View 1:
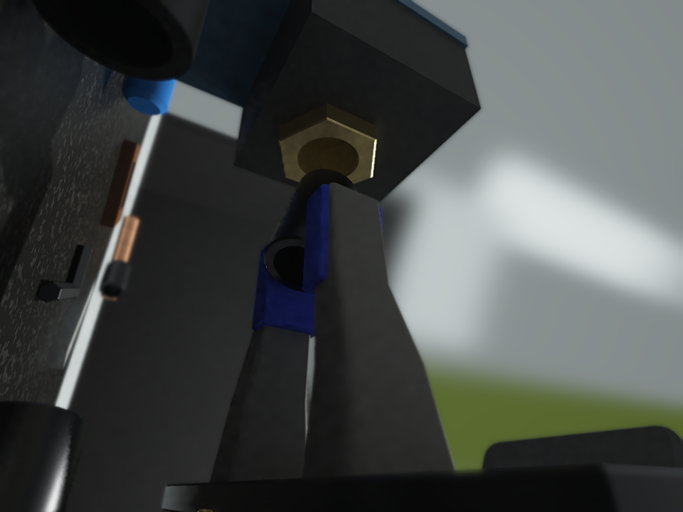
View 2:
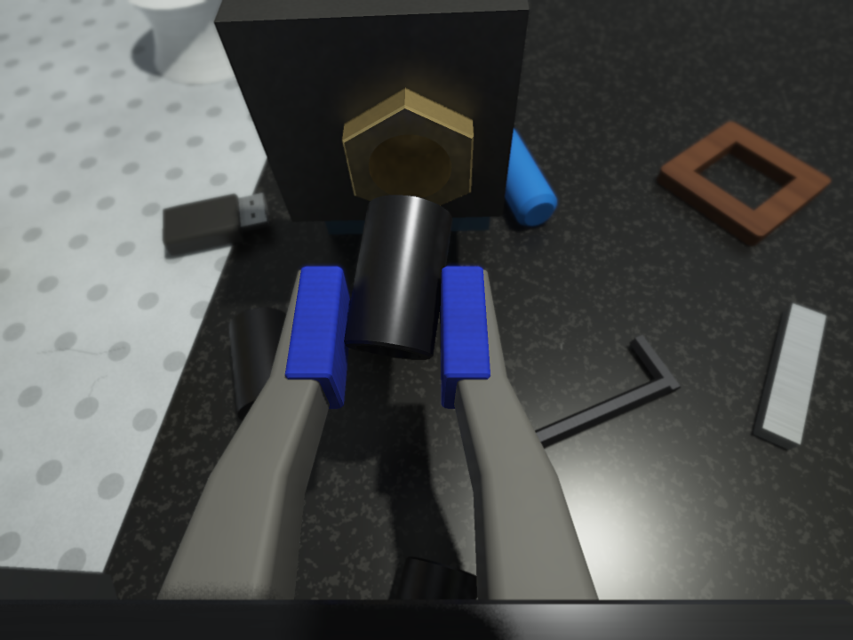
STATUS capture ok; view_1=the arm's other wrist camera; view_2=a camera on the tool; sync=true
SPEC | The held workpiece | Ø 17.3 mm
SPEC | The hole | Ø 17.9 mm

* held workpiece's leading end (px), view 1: (327, 196)
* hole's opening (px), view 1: (328, 160)
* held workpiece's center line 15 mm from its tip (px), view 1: (314, 230)
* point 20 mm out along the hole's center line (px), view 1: (327, 216)
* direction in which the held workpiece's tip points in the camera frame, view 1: [0.19, -0.66, 0.72]
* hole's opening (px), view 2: (410, 169)
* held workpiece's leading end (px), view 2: (410, 214)
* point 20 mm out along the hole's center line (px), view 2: (408, 241)
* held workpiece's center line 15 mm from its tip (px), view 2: (398, 285)
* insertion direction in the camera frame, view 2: [0.00, -0.86, 0.51]
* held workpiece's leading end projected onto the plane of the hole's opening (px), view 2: (411, 168)
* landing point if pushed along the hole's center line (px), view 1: (327, 160)

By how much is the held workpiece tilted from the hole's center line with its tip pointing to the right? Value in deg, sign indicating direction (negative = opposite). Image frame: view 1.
12.2

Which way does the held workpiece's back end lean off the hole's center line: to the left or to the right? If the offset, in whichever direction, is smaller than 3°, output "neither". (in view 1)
left

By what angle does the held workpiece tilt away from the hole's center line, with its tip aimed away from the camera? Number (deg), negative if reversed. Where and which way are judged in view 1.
17.3
